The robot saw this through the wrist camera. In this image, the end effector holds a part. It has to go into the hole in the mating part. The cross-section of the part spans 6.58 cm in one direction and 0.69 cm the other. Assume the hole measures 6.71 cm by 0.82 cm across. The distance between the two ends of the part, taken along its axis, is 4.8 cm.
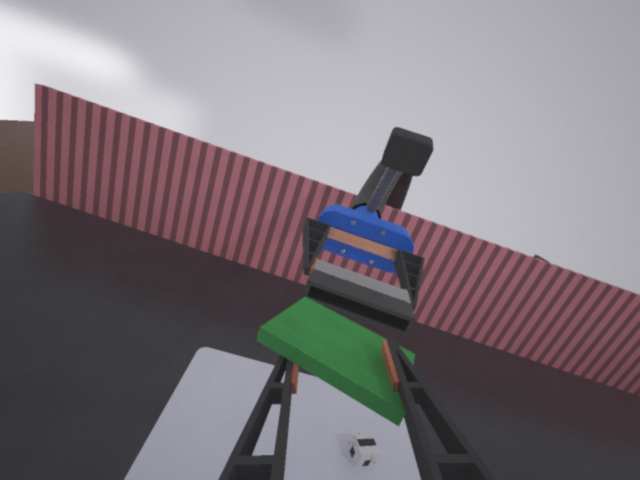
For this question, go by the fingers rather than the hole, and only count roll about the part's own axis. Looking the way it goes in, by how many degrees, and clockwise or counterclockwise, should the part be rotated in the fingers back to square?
It should be rotated 21° counterclockwise back to square.

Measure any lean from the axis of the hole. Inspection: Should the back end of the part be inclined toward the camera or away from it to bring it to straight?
The back end should be inclined 10° away from the camera.

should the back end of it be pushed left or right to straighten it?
right

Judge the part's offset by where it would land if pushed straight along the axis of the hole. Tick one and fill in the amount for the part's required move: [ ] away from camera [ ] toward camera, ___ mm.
Away from camera, 4.0 mm
